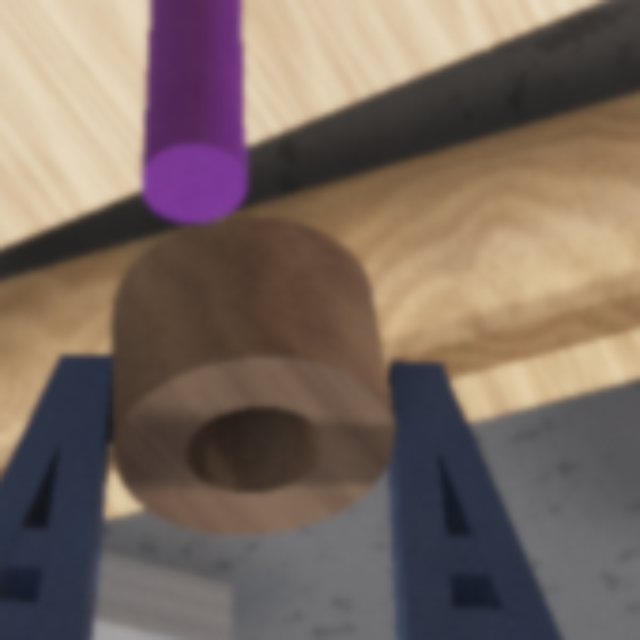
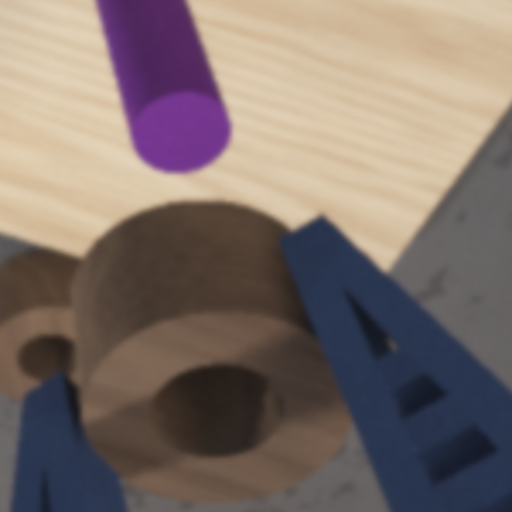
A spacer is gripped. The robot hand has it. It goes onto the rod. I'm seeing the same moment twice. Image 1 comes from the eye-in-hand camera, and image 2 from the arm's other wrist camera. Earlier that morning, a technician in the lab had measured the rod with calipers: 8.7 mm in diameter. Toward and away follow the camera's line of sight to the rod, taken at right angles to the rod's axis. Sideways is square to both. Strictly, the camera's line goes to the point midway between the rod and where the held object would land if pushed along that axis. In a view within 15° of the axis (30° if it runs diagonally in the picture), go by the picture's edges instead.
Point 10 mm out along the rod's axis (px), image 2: (203, 203)
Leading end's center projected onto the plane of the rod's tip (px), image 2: (160, 173)
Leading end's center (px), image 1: (243, 307)
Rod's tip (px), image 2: (181, 134)
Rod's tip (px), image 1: (193, 184)
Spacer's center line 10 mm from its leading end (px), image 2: (210, 381)

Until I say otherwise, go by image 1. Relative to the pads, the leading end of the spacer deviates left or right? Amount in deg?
5° left
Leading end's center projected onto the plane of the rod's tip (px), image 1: (240, 162)

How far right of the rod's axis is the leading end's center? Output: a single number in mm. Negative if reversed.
4

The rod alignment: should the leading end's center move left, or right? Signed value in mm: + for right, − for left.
-4
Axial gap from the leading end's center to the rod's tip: 16 mm
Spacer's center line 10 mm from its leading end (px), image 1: (252, 414)

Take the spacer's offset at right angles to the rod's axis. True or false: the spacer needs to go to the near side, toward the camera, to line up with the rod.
False

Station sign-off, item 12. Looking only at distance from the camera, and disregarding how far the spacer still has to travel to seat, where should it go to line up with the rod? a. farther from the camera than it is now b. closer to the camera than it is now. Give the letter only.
a

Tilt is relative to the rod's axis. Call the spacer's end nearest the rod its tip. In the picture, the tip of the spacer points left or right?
left

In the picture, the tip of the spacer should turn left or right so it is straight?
right
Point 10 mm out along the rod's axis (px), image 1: (192, 271)
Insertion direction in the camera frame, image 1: [-0.04, -0.63, 0.78]

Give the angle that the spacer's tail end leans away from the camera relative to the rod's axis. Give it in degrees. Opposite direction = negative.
1
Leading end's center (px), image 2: (193, 292)
